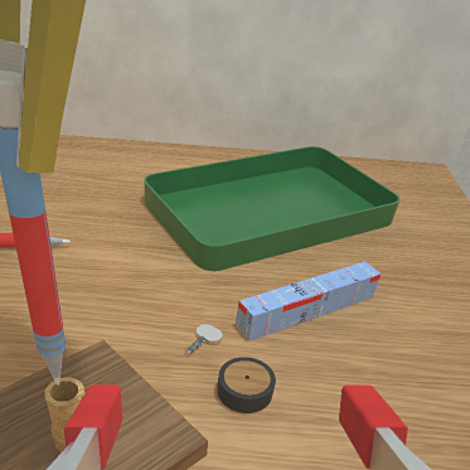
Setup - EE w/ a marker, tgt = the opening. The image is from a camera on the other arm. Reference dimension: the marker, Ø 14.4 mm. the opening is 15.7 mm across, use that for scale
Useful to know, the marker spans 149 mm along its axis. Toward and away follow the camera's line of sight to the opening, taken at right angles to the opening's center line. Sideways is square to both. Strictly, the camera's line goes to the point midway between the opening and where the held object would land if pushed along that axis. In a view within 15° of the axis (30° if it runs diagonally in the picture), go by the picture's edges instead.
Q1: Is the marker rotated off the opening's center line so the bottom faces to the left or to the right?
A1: Left
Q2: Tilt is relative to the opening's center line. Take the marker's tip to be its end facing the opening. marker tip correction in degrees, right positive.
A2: 3
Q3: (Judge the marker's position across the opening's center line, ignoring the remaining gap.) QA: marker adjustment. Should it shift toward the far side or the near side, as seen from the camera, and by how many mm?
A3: Far side, 2.6 mm
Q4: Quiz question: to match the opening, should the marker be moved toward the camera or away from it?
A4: Away from it
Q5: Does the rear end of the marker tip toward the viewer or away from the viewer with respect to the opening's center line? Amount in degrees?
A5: Away, 2°
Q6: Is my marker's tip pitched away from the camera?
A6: No.
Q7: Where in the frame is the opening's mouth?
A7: (64, 391)
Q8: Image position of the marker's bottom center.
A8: (58, 384)
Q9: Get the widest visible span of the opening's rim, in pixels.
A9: 29 px
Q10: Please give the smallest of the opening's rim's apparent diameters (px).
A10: 20 px
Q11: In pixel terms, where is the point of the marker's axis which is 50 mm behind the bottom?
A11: (45, 311)
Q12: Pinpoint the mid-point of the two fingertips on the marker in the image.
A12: (17, 160)
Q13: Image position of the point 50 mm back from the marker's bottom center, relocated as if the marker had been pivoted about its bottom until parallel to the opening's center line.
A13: (40, 313)
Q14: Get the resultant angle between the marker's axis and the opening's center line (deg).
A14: 3°
